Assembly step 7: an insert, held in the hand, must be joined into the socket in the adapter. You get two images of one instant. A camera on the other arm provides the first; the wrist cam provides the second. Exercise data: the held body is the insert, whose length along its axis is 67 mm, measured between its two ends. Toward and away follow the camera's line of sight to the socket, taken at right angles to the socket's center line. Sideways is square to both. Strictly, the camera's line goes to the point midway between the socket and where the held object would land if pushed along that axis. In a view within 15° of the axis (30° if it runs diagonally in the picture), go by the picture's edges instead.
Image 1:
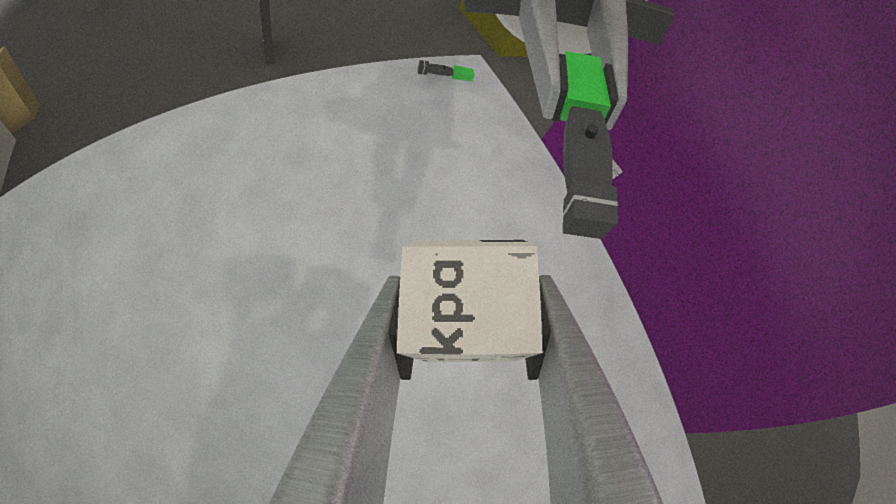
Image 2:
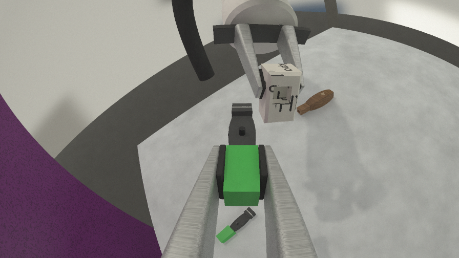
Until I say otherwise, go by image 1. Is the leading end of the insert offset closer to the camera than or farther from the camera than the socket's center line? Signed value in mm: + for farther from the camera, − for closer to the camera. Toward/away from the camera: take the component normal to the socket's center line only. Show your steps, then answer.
Image 1: leading end at (589, 229), socket at (476, 263)
Image 2: leading end at (242, 111), socket at (282, 95)
Let g be the gap along the axis, d the offset away from image 1's camera, and s the offset to the right in image 1
s ≈ 30.0 mm
In image 1 it looks 8.9 mm out along the axis: 0.95 g - 0.3 d + 0.06 s = 8.9
In image 2 it looks -27.6 mm across the axis (right is positive): -0.77 d - 0.64 s = -27.6
Solving: g = 10.9 mm, d = 10.9 mm
=> 10.9
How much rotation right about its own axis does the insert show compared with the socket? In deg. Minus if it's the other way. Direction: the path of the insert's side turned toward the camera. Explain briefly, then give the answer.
Across its leading end, its midline runs from (568, 226) to (608, 232)
Matched to the socket, that would run from (568, 226) to (608, 232)
So it's rolled about 0°
=> 0
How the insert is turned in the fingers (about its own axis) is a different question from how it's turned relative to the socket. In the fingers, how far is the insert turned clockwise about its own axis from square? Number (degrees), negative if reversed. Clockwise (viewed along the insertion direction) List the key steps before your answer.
Across its leading end, its midline runs from (568, 226) to (608, 232)
Square in the fingers, that would run from (568, 226) to (608, 232)
So it's rolled about 0°
=> 0
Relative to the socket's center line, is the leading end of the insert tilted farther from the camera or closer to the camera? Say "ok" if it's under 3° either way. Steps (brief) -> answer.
Leading end at (589, 229)
50 mm back along its center line: (583, 95)
If it were straight, that would be at (562, 97)
The difference has a component of 1.2 px closer to the camera
At about 1.98 px/mm, that's 1.2 / 1.98 = 0.6 mm
Its back end leans asin(0.6 / 50) = 1° that way, so its leading end points farther from the camera
=> ok
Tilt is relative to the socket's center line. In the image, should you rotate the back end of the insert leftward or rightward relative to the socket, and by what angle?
Leftward, 8°
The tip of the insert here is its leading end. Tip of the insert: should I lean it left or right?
Right.
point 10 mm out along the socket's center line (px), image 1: (475, 225)
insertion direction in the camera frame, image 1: [-0.02, 0.94, -0.34]
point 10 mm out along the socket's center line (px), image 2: (286, 101)
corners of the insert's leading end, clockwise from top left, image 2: (232, 103), (251, 103), (250, 118), (233, 118)
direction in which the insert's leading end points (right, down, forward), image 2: [0.06, -0.57, 0.82]
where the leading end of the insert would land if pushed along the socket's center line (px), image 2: (239, 103)
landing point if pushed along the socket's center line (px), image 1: (594, 267)
